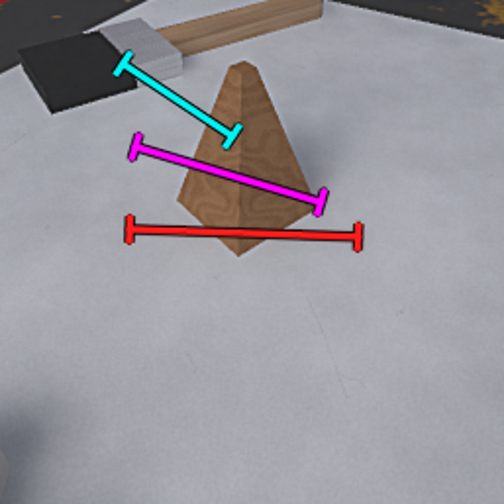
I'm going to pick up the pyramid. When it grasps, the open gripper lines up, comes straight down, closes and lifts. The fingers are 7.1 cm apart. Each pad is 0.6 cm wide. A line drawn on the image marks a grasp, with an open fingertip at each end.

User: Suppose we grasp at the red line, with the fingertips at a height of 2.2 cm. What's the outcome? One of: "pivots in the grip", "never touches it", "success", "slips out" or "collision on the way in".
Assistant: never touches it
